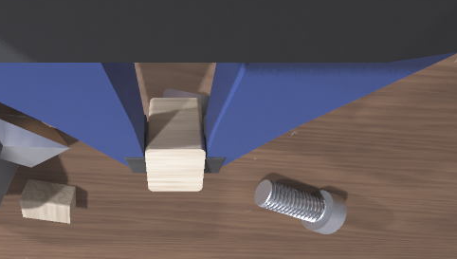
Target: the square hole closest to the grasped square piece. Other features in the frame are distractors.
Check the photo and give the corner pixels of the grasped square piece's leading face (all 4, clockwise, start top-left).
x=149, y=97, x=200, y=97, x=197, y=139, x=152, y=139
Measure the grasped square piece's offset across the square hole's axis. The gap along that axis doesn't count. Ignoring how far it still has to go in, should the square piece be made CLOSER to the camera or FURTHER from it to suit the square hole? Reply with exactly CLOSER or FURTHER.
FURTHER
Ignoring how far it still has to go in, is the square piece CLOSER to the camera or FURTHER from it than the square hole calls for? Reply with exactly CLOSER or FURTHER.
CLOSER
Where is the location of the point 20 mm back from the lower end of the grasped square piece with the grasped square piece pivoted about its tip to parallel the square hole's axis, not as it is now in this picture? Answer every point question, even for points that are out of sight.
x=175, y=148
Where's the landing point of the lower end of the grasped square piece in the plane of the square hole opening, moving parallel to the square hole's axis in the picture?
x=175, y=109
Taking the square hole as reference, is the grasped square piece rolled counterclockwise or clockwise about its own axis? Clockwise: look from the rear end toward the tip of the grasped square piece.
counterclockwise
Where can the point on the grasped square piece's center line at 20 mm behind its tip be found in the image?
x=175, y=148
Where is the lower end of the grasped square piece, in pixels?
x=175, y=119
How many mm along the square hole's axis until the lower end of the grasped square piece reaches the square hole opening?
8.6 mm
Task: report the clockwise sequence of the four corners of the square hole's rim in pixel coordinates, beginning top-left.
x=164, y=87, x=213, y=97, x=200, y=137, x=156, y=129
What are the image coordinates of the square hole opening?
x=183, y=114
